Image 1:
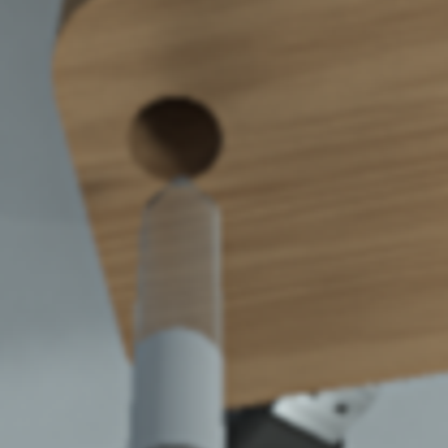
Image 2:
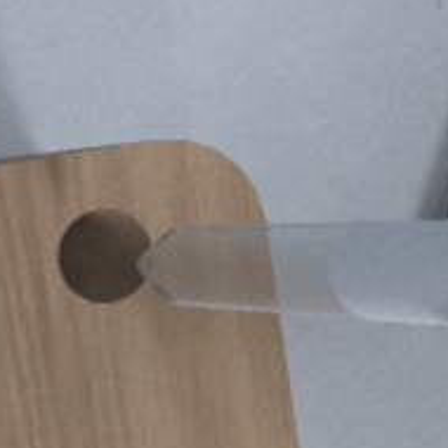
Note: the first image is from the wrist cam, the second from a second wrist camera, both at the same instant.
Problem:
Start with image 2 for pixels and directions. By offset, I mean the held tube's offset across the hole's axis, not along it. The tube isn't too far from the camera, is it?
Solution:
No, it isn't.
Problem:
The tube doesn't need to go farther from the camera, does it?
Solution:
Yes, it does.
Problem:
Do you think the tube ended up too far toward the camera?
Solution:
Yes
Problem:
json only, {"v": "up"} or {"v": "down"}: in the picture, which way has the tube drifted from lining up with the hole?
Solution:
{"v": "down"}
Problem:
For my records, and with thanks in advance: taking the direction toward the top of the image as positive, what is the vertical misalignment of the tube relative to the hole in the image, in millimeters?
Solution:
-0.8 mm
